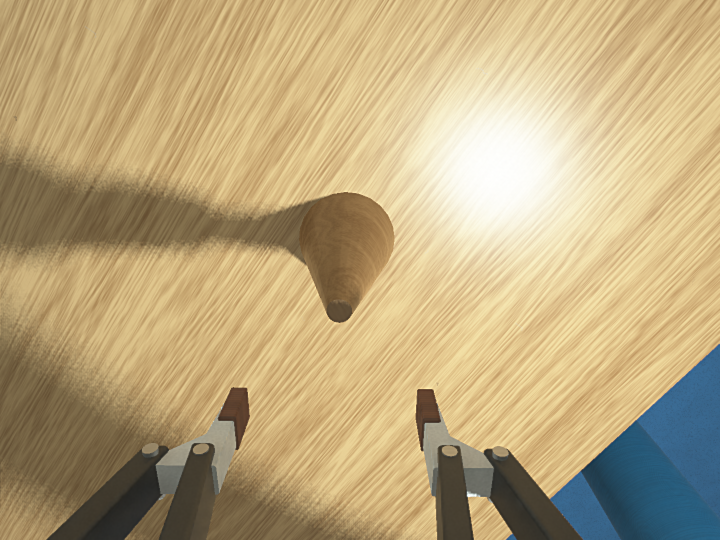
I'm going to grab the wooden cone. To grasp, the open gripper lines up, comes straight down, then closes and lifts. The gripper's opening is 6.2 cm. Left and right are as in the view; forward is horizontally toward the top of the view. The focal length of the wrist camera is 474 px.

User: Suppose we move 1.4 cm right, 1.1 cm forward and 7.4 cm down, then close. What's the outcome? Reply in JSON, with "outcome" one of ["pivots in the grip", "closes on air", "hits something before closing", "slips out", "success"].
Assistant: {"outcome": "success"}

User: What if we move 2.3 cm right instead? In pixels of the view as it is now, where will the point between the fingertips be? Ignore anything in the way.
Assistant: [393, 403]

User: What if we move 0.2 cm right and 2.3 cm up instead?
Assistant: [334, 445]

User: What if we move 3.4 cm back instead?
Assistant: [334, 476]

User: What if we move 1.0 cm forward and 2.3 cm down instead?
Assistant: [335, 348]

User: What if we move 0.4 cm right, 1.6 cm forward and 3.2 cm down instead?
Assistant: [344, 324]

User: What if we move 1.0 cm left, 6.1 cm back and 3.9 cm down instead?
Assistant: [320, 459]

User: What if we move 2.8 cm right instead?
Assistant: [408, 403]

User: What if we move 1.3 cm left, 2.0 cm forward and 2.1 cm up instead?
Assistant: [286, 390]
